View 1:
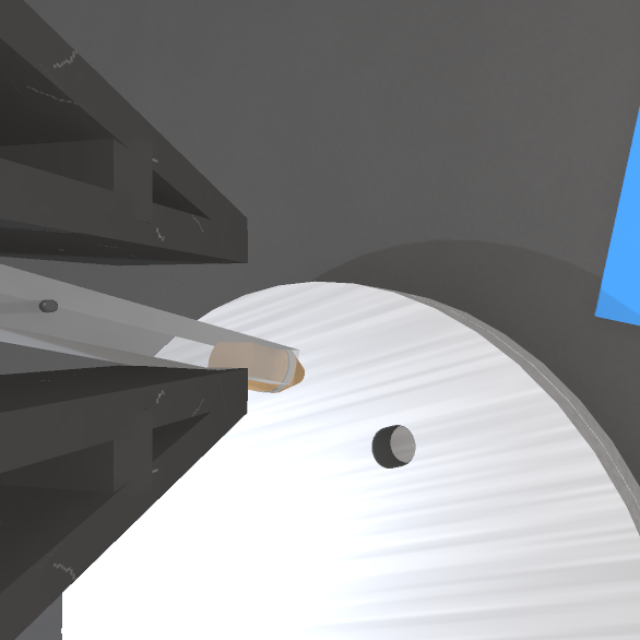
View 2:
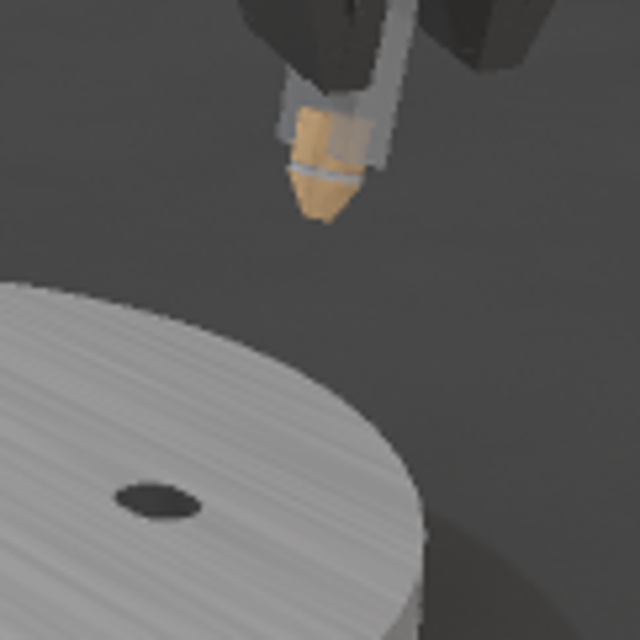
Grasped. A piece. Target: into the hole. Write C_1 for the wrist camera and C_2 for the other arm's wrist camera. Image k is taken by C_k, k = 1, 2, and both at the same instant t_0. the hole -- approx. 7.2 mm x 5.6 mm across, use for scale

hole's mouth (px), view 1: (393, 446)
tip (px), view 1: (296, 374)
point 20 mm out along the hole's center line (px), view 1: (286, 473)
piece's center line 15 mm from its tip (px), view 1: (154, 342)
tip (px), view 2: (317, 217)
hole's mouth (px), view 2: (157, 501)
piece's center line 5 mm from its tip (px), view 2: (329, 151)
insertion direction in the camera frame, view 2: [-0.04, 0.95, 0.30]
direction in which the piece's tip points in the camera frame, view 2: [-0.18, 0.98, 0.12]
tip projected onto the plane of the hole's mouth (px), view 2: (303, 496)
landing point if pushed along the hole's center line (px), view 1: (414, 369)

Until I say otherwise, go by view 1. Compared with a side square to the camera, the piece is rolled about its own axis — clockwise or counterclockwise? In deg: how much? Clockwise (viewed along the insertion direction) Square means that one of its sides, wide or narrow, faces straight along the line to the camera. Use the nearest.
7.1 degrees counterclockwise

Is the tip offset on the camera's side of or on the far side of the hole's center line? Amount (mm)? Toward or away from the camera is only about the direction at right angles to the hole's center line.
5 mm to the camera's side

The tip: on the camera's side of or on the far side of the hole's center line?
camera's side

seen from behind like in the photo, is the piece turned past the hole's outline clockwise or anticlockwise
clockwise

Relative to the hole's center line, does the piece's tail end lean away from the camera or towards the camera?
away

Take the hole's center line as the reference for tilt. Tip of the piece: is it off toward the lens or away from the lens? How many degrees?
Toward the lens, 3.1°
